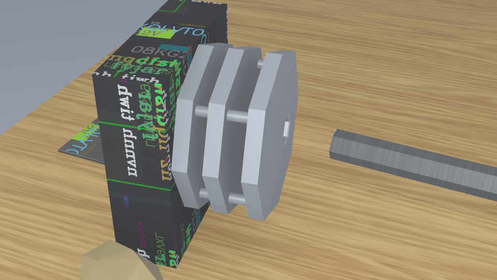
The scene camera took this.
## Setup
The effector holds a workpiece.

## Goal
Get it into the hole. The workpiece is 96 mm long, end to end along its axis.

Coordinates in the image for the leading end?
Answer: (333, 143)

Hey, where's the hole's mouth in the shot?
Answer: (286, 129)

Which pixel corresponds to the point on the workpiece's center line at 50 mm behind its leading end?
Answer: (435, 169)

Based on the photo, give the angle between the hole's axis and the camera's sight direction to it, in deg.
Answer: 80°

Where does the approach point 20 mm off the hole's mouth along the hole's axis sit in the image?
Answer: (325, 135)

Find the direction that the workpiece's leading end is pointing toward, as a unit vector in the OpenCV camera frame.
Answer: [-0.91, -0.23, 0.34]

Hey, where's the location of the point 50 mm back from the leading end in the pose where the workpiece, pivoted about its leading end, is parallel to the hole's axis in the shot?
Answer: (437, 158)

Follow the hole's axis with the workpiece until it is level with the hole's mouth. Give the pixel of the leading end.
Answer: (286, 136)

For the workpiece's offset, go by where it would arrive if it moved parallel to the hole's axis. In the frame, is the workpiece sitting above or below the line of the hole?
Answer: Below

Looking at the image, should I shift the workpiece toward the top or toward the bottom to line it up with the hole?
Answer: Shift it toward the top of the image.

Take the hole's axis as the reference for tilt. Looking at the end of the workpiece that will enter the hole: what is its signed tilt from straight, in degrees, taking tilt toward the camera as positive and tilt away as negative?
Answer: -6°

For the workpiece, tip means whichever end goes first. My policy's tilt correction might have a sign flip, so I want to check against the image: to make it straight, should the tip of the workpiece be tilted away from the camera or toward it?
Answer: The tip should be tilted toward the camera.

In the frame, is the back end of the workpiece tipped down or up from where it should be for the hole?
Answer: down

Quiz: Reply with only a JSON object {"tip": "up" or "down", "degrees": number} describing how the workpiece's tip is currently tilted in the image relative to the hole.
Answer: {"tip": "up", "degrees": 6}

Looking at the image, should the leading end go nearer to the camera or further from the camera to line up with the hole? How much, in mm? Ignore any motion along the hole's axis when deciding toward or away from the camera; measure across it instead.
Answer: Hard to tell from this view: probably between 11.0 mm nearer and 2.0 mm further. A closer look or another angle would help.
